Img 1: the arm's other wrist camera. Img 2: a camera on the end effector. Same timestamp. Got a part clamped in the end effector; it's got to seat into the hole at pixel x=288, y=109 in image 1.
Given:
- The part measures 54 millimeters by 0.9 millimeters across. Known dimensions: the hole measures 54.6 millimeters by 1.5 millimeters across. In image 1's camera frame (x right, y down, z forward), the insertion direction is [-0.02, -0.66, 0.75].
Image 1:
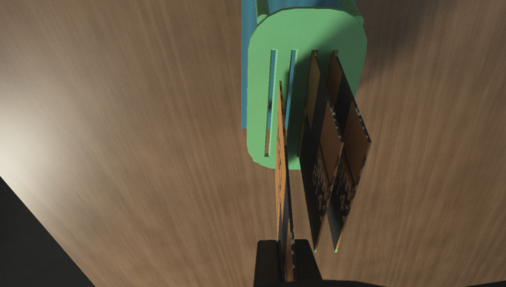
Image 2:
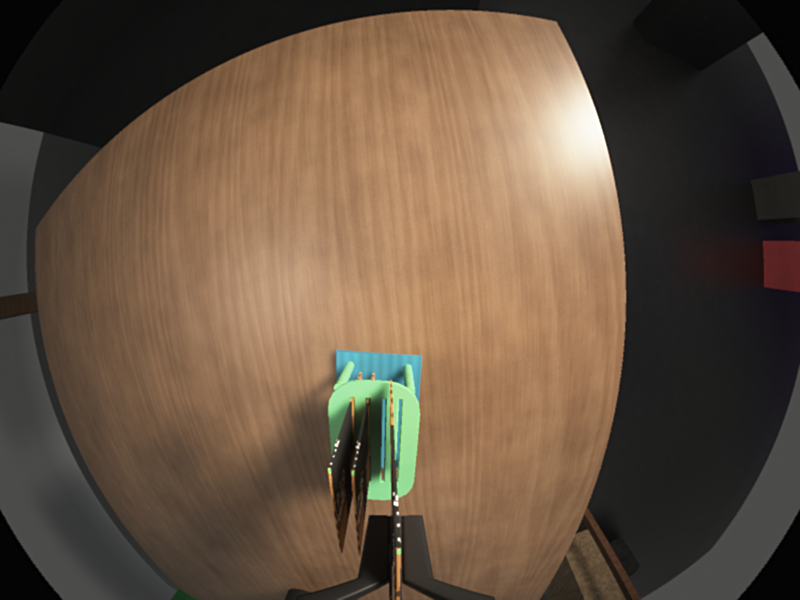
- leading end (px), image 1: (277, 133)
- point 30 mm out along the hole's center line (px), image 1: (295, 158)
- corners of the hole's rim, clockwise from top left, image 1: (292, 52), (296, 52), (284, 154), (281, 154)
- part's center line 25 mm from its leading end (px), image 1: (280, 174)
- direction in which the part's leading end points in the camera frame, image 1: [0.02, -0.66, 0.75]
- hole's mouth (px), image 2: (383, 445)
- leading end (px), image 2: (391, 429)
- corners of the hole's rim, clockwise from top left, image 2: (382, 400), (385, 401), (383, 480), (381, 480)
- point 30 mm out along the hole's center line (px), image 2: (380, 484)
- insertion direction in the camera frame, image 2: [-0.01, -0.12, 0.99]
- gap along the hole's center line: 2.1 mm
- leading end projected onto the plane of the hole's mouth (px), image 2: (391, 427)
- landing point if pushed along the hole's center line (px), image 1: (277, 130)
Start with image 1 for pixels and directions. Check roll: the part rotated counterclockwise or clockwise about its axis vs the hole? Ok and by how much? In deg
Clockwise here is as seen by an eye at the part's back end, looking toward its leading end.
2° counterclockwise
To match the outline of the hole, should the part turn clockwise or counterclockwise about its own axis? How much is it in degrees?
2° clockwise
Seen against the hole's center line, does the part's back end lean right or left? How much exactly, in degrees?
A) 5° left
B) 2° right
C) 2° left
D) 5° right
C
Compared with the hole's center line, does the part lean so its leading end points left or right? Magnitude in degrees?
2° right
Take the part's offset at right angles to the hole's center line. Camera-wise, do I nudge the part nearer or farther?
nearer
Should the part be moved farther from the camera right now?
No
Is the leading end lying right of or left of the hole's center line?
left
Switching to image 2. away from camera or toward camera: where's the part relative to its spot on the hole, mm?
toward camera, 11.4 mm
